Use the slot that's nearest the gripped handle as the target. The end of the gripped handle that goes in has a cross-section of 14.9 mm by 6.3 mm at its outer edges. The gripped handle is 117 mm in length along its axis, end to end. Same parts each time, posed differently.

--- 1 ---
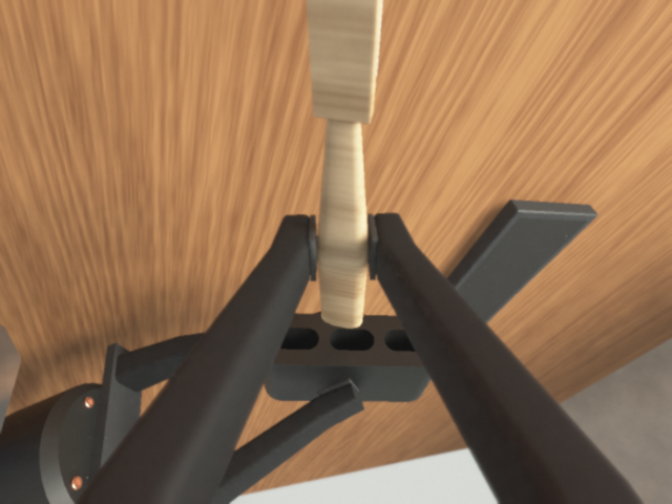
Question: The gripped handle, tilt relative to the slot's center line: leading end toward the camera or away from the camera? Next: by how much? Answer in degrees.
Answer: 5° away
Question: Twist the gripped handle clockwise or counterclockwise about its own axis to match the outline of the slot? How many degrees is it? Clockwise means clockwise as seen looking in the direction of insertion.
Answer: 14° counterclockwise
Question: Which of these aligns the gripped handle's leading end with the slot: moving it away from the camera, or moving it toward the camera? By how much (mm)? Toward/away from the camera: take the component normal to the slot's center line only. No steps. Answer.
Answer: 1.1 mm away
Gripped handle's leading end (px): [341, 322]
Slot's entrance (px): [351, 339]

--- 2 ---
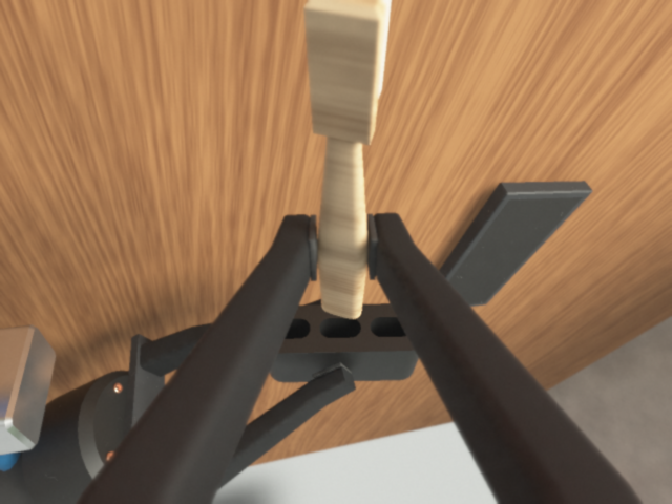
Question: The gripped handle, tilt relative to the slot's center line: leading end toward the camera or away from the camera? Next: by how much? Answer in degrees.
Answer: 6° away
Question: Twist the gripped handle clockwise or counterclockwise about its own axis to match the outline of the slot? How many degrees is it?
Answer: 17° counterclockwise
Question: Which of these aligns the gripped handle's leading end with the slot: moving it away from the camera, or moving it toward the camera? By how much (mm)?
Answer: 5.7 mm away
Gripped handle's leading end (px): [341, 311]
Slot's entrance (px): [340, 327]

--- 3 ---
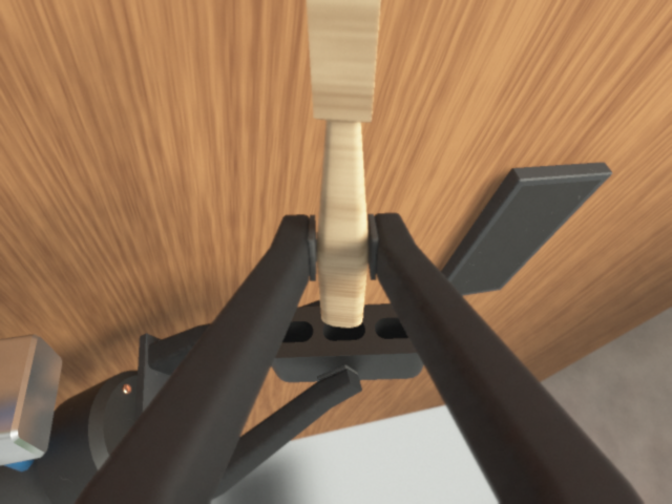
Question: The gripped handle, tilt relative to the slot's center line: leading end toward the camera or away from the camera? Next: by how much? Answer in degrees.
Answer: 3° toward
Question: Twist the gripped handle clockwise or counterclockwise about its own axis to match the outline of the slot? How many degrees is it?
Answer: 7° counterclockwise
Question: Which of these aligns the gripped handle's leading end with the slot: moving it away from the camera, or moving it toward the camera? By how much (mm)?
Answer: 5.9 mm away
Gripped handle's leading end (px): [341, 322]
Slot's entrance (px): [344, 329]

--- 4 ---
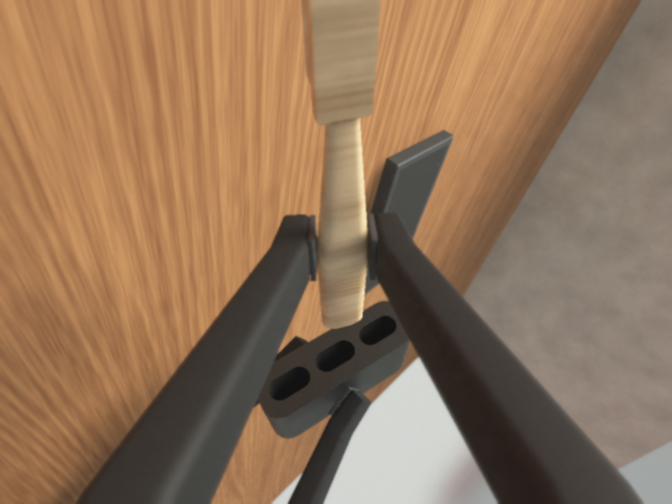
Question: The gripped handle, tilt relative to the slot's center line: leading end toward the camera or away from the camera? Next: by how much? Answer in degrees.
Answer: 0°
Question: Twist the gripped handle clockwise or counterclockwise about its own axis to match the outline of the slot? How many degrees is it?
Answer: 17° counterclockwise
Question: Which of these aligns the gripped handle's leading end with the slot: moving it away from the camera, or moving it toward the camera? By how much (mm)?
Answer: 1.6 mm toward
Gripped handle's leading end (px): [342, 322]
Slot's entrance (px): [335, 355]
